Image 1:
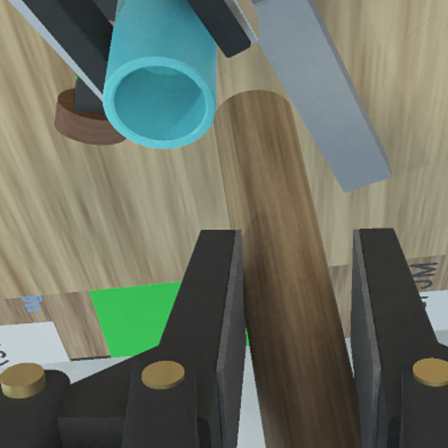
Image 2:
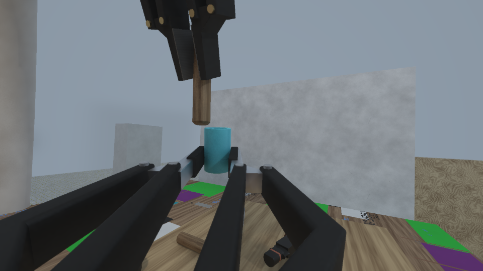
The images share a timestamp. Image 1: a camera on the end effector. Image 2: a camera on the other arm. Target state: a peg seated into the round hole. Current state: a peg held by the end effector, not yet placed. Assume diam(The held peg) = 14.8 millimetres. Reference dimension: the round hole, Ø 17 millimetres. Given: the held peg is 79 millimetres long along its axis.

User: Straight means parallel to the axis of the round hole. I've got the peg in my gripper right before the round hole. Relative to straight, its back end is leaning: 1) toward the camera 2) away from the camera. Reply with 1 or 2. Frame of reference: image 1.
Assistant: 2

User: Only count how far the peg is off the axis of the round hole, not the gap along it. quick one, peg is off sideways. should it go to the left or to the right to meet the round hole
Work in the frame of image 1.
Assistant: to the left

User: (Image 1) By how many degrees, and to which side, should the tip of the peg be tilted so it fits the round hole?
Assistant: 7° to the right
